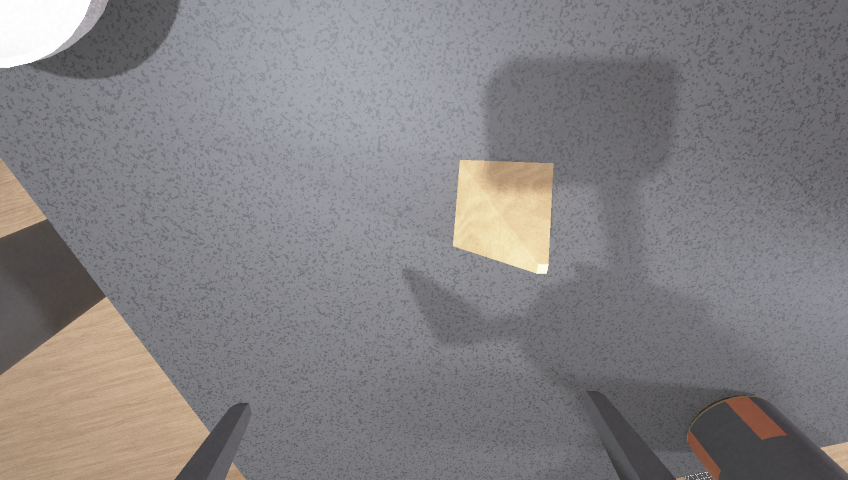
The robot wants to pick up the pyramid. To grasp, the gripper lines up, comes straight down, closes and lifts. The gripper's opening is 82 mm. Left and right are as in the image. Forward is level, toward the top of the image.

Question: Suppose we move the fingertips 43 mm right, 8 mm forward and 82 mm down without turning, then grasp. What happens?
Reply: It's held firmly, and lifts cleanly.

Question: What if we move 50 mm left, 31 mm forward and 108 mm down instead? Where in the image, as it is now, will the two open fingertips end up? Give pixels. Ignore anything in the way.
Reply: [219, 172] and [395, 169]

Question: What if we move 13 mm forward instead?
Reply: [239, 365] and [594, 353]

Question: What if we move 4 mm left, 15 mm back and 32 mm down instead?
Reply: [284, 362] and [526, 355]

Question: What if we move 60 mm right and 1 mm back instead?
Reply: [496, 404] and [817, 392]

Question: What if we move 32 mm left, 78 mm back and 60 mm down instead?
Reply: [262, 427] and [437, 421]

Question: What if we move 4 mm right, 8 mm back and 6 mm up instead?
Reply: [261, 452] and [604, 439]
